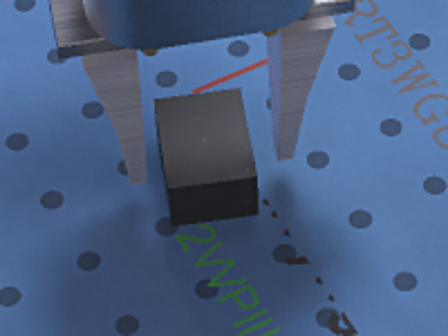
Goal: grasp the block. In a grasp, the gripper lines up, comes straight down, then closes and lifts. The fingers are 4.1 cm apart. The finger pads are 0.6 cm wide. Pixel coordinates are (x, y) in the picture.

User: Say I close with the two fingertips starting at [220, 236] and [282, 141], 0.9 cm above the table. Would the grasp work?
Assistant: No
